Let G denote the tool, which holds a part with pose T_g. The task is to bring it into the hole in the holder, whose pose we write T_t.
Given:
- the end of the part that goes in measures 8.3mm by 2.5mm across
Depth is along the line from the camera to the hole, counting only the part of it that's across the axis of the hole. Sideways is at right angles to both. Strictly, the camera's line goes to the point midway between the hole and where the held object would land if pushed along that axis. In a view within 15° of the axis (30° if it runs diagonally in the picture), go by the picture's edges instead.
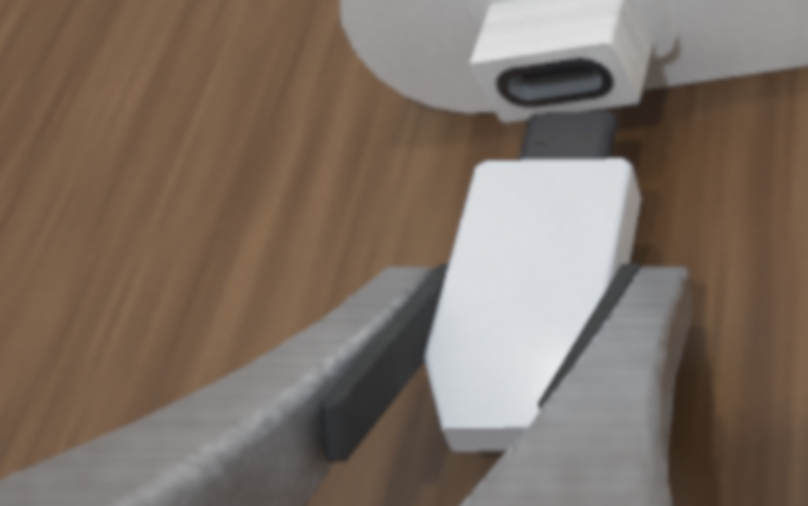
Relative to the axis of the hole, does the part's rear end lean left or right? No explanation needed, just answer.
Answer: right
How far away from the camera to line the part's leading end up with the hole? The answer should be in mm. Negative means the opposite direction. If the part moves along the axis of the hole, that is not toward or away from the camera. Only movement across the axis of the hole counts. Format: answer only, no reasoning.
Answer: -1.1
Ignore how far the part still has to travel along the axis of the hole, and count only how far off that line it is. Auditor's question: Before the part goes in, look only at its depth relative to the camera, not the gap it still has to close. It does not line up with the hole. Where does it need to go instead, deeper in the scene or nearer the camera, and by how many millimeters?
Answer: Nearer the camera, 1.1 mm
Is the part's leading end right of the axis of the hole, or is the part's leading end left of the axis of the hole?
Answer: right
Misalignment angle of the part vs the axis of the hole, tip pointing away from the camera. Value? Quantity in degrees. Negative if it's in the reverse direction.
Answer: -3.0
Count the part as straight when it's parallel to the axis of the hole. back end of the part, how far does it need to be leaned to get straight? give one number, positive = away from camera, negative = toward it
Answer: -3.0°
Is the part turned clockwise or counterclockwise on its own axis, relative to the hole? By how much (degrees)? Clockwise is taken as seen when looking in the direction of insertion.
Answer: clockwise, 11.4°
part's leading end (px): (574, 118)
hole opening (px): (554, 83)
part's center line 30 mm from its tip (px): (508, 407)
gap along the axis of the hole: 2.7 mm
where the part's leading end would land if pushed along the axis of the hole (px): (580, 97)
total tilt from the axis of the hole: 3.7°
